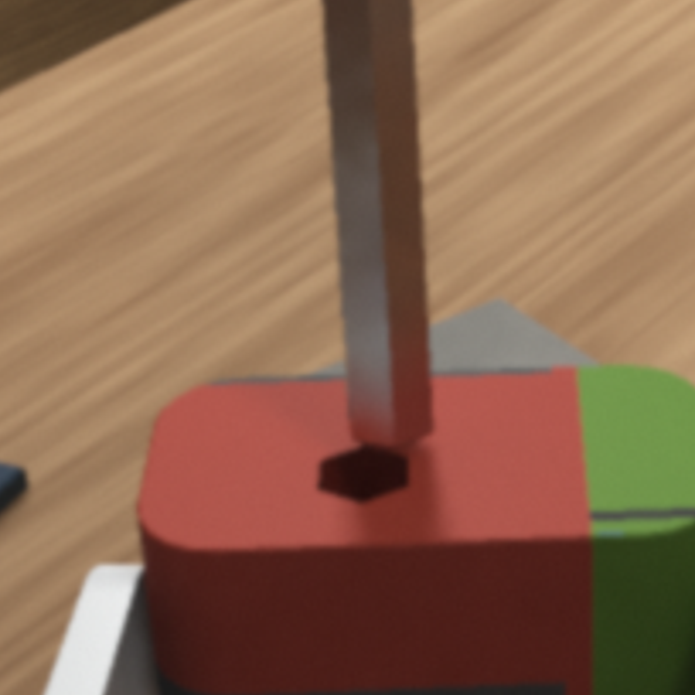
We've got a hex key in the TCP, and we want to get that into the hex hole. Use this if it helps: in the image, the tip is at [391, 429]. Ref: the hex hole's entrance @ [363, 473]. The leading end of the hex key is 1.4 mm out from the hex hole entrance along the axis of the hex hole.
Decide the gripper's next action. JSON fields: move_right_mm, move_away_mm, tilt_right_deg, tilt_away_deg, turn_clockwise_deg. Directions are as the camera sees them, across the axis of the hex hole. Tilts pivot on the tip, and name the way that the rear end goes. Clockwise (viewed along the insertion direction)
{"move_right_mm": -1.9, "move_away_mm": -2.6, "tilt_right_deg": 0, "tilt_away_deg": -6, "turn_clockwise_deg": 6}
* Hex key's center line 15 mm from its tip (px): [378, 209]
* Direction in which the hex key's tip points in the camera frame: [0.02, 0.93, 0.37]
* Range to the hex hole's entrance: 13.9 cm
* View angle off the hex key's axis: 62°
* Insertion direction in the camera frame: [0.01, 0.89, 0.46]
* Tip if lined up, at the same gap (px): [362, 455]
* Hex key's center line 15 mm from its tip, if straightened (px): [379, 220]
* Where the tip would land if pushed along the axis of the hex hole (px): [392, 447]
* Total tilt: 6°
